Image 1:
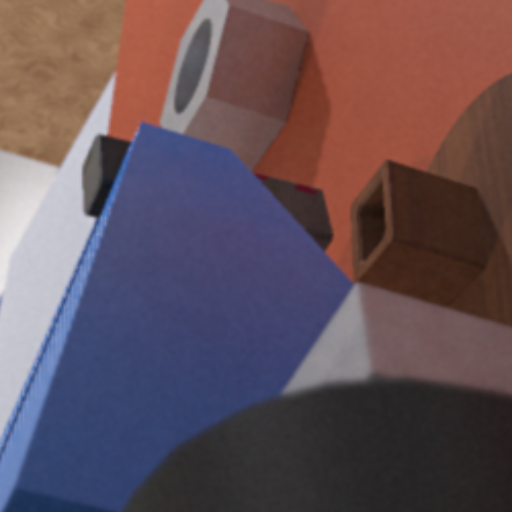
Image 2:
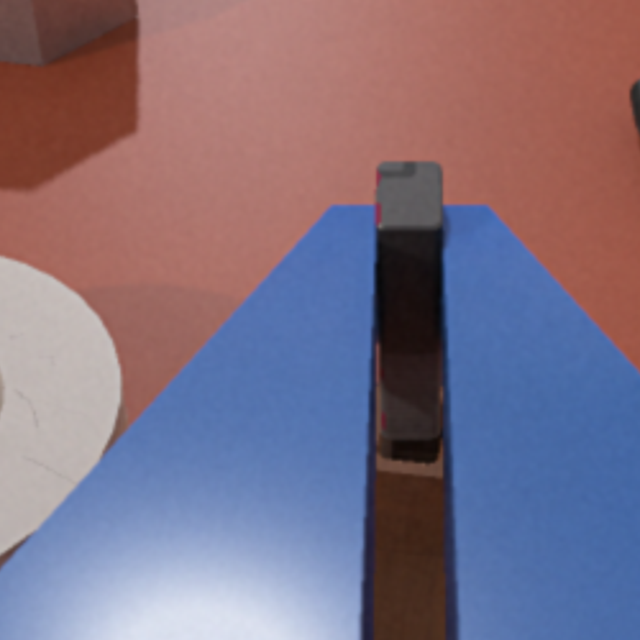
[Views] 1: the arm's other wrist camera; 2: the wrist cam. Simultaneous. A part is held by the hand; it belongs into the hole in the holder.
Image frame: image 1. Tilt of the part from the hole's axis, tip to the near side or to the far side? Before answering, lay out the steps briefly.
Tip at [318, 228]
20 mm back along its center line: [143, 186]
If it were straight, that would be at [143, 175]
The difference has a component of 2.6 px to the near side
At about 2.13 px/mm, that's 2.6 / 2.13 = 1.2 mm
Its tail end leans asin(1.2 / 20) = 3° that way, so its tip points to the far side
Answer: Far side

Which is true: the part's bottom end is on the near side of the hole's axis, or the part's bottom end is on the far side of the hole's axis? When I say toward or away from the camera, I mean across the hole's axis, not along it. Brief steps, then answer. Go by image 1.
Image 1: tip at [318, 228], hole at [370, 220]
Image 2: tip at [410, 405], hole at [414, 428]
Let g be the gap along the axis, d the offset away from image 1's camera, and s the offset downward in image 1
s ≈ 2.5 mm
In image 1 it looks 5.0 mm out along the axis: 0.92 g + 0.38 d = 5.0
In image 2 it looks -0.4 mm across the axis (right is positive): -0.61 d - 0.8 s = -0.4
Solving: g = 6.5 mm, d = -2.6 mm
Answer: Near side

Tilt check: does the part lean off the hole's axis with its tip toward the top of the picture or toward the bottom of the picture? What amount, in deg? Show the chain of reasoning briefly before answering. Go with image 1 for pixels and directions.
Tip at [318, 228]
20 mm back along its center line: [143, 186]
If it were straight, that would be at [143, 175]
The difference has a component of 10.0 px toward the bottom of the picture
At about 9.73 px/mm, that's 10.0 / 9.73 = 1.0 mm
Its tail end leans asin(1.0 / 20) = 3° that way, so its tip points toward the top of the picture
Answer: 3° up

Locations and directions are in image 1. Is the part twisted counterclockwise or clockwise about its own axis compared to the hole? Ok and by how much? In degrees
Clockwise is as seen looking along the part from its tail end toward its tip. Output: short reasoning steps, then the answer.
Across its tip, its midline runs from [307, 245] to [329, 211]
Matched to the hole, that would run from [307, 243] to [329, 214]
So it's rolled about 9° counterclockwise
Answer: 9° counterclockwise
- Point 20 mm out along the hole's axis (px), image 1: [202, 169]
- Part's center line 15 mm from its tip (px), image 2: [409, 288]
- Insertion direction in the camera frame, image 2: [0.00, 0.75, 0.66]
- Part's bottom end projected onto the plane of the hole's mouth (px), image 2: [410, 455]
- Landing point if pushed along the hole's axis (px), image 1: [372, 245]

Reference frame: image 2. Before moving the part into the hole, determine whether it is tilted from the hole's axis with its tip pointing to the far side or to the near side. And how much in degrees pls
5° to the far side

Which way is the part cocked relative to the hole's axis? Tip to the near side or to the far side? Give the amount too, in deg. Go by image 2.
5° to the far side
